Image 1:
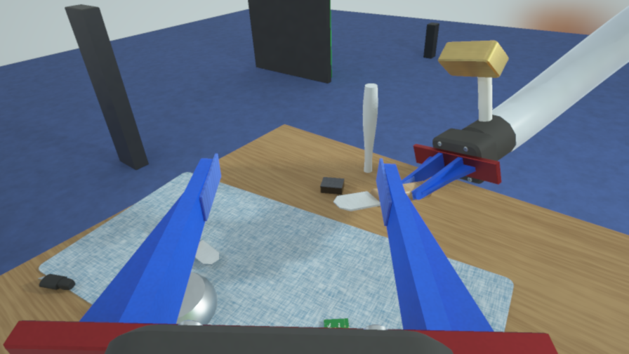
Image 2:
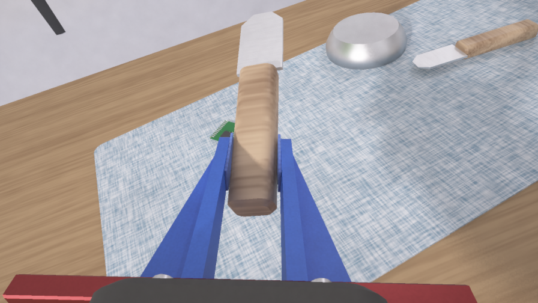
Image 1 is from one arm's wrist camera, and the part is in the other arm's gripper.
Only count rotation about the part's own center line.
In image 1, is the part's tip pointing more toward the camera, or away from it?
toward

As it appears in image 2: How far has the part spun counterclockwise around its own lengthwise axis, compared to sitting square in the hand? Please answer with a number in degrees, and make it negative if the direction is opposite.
+15
